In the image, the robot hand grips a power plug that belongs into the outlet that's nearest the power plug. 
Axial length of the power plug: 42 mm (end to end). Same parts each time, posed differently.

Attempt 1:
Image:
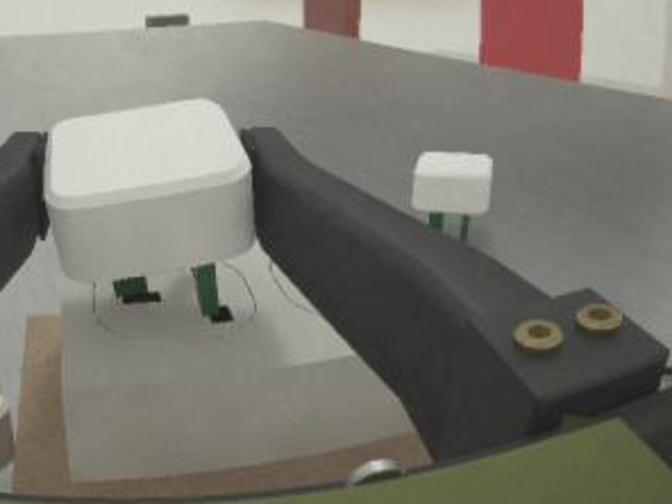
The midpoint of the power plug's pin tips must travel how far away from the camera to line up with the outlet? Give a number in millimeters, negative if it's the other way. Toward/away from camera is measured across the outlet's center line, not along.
-0.9
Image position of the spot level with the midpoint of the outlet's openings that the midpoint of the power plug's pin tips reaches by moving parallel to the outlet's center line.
(162, 293)

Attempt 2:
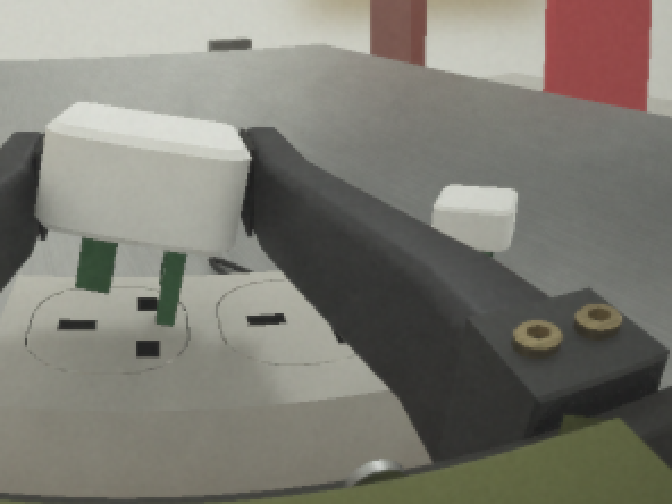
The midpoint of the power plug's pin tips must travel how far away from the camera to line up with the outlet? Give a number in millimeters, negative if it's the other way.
3.8
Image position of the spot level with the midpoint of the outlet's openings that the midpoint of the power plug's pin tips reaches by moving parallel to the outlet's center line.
(126, 332)

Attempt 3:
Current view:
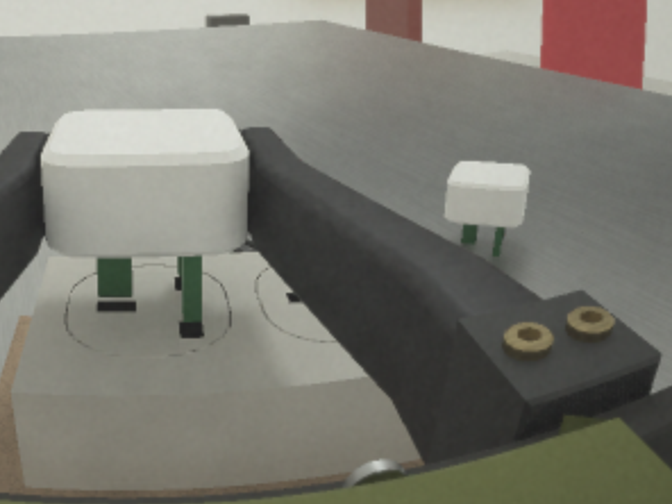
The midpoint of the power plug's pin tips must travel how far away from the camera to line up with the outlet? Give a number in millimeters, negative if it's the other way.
0.0
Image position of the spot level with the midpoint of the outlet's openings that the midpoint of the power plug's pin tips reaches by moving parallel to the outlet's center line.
(147, 306)

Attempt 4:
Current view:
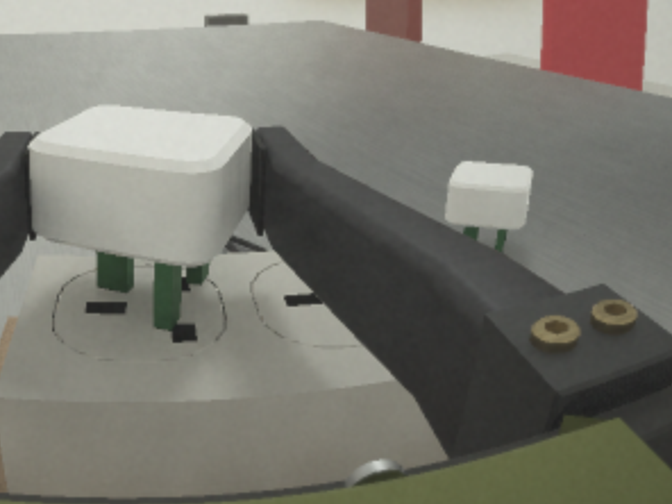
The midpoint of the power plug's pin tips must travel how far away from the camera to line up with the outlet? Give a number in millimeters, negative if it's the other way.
-6.1
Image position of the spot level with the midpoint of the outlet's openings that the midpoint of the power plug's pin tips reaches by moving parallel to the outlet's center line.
(144, 295)

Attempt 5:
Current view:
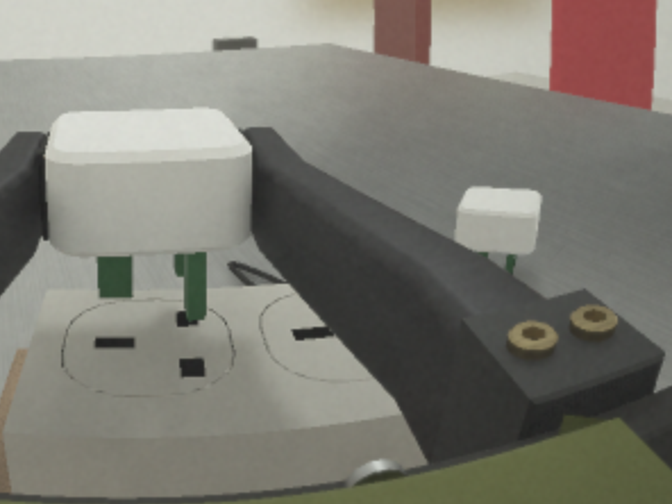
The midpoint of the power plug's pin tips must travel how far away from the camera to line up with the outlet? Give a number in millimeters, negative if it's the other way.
-7.7
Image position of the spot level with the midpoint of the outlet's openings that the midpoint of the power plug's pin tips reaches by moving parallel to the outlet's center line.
(148, 326)

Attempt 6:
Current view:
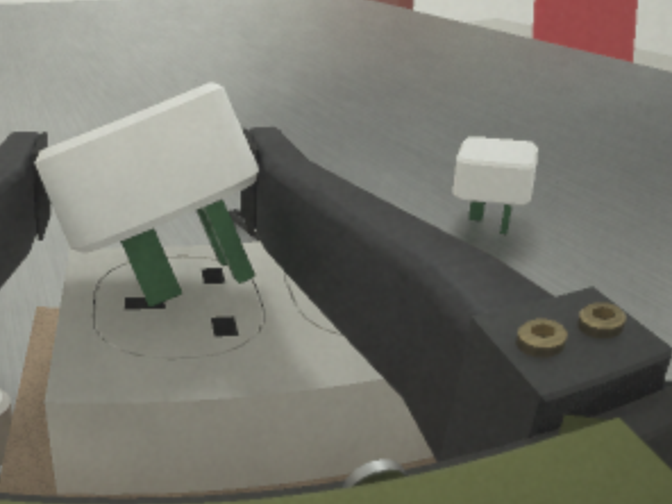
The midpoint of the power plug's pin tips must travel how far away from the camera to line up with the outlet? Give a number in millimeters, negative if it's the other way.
2.4
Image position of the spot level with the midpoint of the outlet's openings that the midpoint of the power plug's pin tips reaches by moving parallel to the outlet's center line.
(196, 307)

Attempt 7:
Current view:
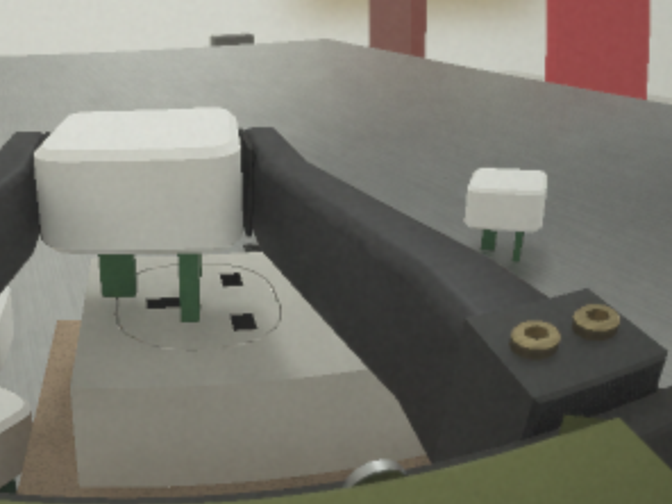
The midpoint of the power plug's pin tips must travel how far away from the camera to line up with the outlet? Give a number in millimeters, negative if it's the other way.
1.7
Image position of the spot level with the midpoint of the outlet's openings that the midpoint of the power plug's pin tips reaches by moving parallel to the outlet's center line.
(152, 305)

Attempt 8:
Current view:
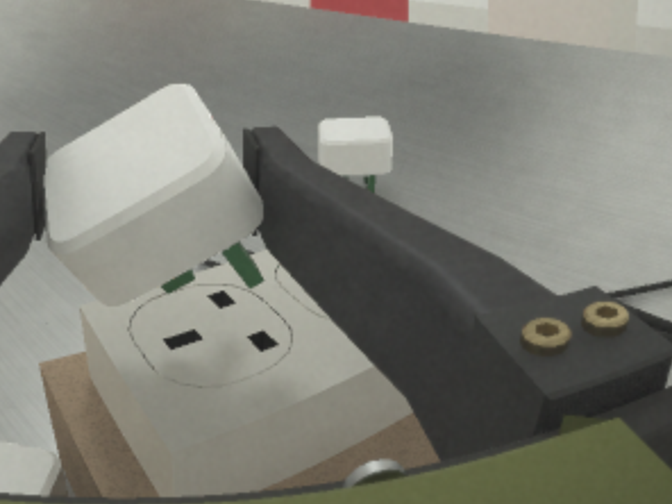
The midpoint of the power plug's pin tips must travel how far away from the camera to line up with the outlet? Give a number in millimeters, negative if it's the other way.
0.1
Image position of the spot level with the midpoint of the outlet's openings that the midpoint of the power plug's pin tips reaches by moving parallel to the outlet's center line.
(209, 330)
